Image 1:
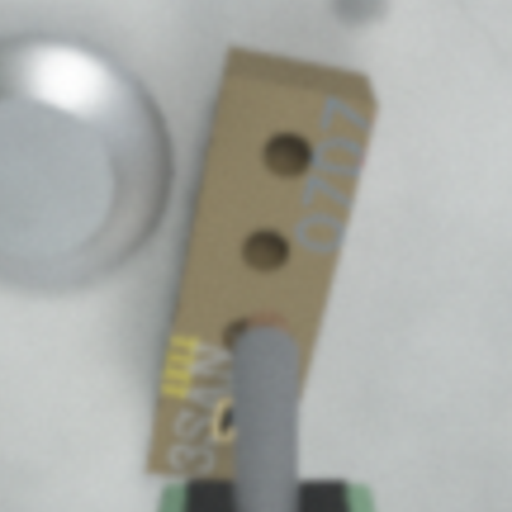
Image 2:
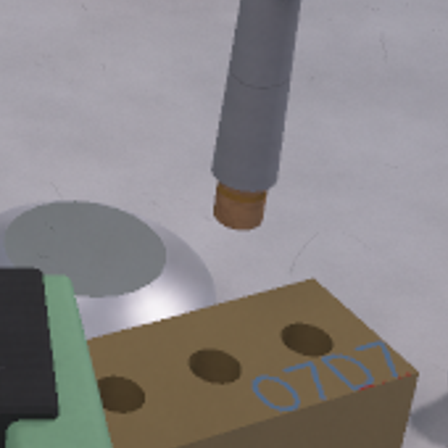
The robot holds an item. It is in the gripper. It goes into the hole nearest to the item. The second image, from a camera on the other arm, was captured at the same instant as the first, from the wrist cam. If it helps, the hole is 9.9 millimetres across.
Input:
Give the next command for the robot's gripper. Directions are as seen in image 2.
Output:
It's lined up and straight, so slide it straight in.
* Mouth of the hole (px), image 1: [265, 250]
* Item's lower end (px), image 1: [266, 330]
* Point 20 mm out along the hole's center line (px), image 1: [265, 294]
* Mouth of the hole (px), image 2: [214, 366]
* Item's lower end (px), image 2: [237, 217]
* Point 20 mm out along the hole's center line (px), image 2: [227, 281]
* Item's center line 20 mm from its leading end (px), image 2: [252, 120]
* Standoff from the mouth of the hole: 34.1 mm
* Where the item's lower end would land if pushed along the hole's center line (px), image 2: [214, 366]
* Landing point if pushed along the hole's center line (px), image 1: [265, 250]

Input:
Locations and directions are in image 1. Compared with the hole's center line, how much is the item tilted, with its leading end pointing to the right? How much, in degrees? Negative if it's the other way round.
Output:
0

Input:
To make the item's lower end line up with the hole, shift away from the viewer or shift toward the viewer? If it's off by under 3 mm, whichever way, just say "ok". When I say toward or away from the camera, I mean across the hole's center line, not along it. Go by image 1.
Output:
ok
